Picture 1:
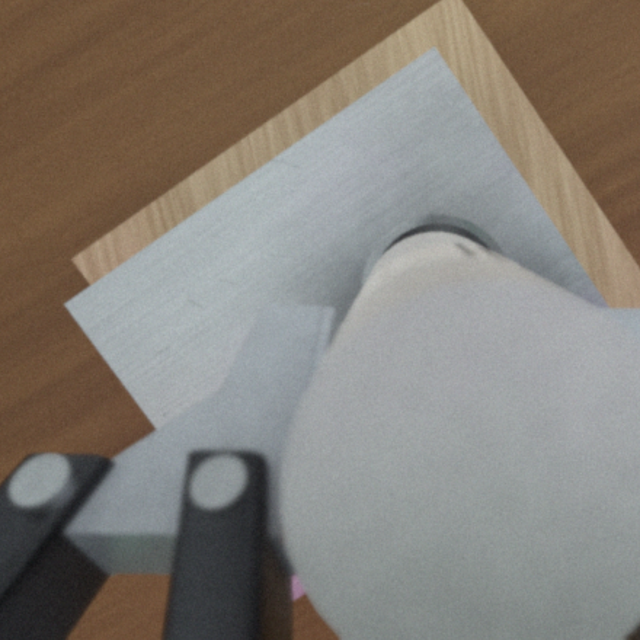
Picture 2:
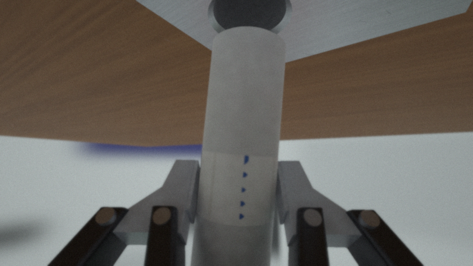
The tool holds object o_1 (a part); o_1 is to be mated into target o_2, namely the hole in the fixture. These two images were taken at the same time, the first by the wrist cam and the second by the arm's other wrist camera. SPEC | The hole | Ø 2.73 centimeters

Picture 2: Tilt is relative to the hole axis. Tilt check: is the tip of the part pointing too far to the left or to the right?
right
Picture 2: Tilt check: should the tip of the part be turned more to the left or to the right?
left
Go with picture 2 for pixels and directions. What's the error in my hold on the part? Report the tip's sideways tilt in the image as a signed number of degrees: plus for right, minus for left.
5°
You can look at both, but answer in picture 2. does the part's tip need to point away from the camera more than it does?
yes
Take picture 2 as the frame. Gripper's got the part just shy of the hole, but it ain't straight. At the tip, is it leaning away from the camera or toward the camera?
Toward
